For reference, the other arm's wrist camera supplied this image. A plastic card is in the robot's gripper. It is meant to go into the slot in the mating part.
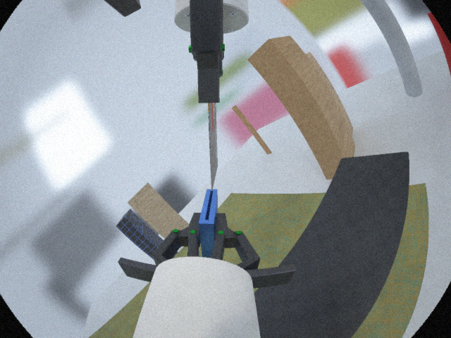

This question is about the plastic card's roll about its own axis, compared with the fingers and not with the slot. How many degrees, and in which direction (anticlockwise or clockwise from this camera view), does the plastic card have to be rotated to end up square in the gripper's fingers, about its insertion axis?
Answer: 3.4°, anticlockwise
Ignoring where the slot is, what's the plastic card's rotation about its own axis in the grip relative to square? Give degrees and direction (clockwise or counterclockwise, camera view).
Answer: 3.4° clockwise
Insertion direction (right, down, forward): [0.00, 0.96, 0.28]
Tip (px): (215, 176)
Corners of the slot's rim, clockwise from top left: (210, 190), (213, 190), (208, 220), (204, 220)
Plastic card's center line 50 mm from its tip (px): (213, 122)
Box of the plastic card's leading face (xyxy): [211, 166, 217, 189]
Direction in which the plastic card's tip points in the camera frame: [0.02, 0.94, 0.33]
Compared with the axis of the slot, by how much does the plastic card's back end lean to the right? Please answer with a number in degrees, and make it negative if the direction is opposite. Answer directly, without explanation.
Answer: -1.4
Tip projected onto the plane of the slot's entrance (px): (215, 201)
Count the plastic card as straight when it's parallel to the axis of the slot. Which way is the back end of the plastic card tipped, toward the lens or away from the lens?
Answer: Toward the lens
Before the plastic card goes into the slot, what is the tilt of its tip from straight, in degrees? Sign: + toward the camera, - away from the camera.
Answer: -2.6°
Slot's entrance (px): (209, 203)
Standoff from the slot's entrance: 27.8 mm
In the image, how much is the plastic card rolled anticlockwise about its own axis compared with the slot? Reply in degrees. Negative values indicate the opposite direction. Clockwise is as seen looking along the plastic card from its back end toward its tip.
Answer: -1.8
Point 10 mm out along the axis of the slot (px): (209, 194)
